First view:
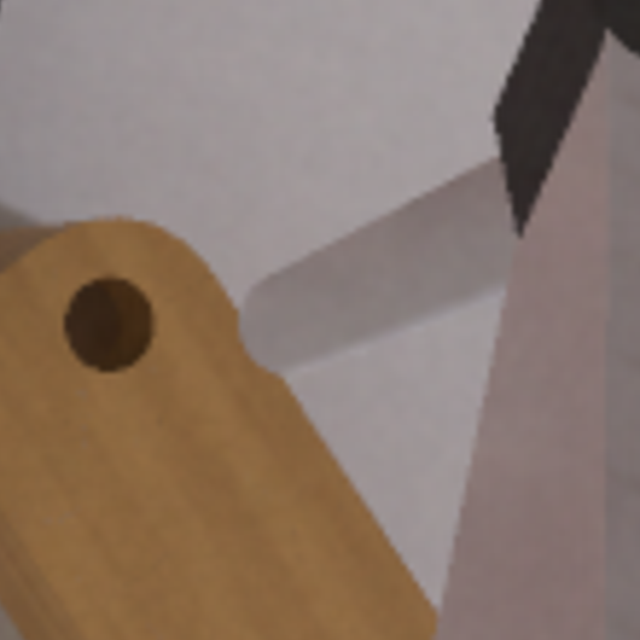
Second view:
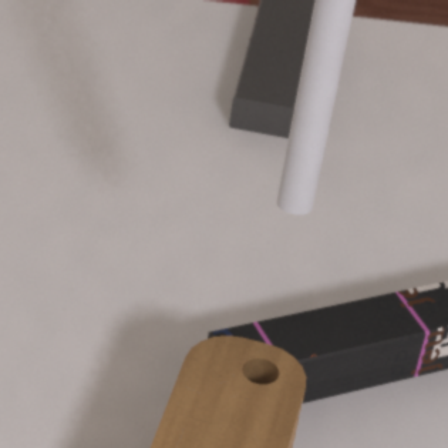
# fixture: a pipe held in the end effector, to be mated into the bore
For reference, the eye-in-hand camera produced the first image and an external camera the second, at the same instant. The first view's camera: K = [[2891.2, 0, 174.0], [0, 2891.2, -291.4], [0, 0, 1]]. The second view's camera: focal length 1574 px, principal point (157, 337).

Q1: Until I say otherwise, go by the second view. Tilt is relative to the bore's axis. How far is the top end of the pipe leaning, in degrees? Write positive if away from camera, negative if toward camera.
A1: +8.0°
